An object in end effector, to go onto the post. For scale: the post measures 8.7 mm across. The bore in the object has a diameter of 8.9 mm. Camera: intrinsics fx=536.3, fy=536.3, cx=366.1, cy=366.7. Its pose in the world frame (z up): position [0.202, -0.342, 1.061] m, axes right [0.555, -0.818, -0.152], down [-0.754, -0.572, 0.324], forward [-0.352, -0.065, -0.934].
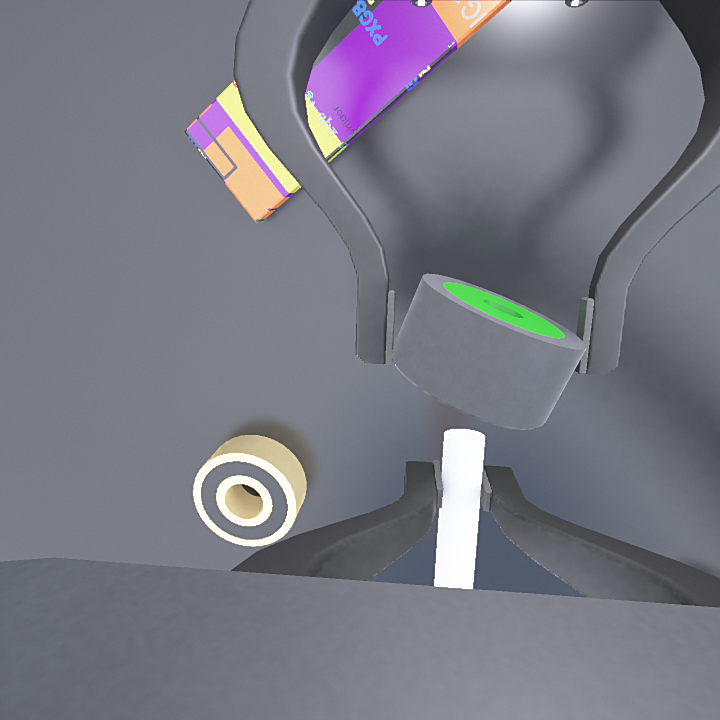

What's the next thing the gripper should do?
Tilt the object's rear end 20.2° left and 5.6° away from the camera, pivoting on its leading end. Move the object 3 mm toward the camera. Then slide it straight on.
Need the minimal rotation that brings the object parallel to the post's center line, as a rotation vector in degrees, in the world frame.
[-1, 7, 20]
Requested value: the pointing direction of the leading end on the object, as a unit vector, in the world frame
[-0.97, -0.23, 0.02]
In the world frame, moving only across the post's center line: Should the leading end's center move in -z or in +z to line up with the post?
+z
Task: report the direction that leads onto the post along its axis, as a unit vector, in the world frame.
[-0.83, -0.55, 0.14]
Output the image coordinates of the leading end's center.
(466, 385)
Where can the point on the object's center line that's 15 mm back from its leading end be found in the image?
(496, 323)
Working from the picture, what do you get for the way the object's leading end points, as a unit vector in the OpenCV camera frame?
[-0.35, 0.87, 0.34]
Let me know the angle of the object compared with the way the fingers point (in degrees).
21.1°
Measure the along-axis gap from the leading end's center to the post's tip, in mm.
10 mm
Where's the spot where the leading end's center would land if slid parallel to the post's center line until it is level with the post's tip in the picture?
(463, 430)
